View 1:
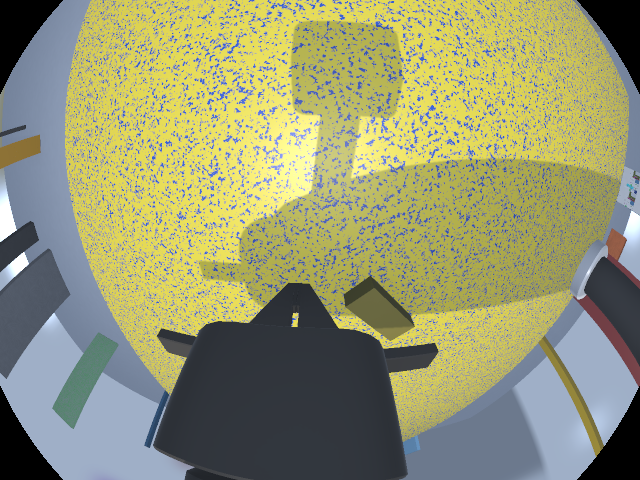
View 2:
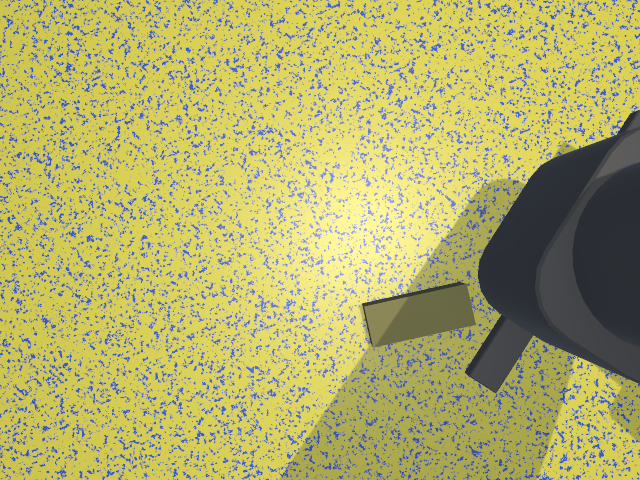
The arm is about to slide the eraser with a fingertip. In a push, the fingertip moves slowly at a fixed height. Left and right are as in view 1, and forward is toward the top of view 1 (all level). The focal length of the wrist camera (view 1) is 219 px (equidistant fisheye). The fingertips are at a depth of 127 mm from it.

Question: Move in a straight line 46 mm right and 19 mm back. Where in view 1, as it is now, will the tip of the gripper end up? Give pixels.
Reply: (371, 307)

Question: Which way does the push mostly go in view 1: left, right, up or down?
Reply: right

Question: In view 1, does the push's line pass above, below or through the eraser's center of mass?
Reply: Through it

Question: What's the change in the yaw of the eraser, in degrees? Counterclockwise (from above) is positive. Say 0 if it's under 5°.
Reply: 0
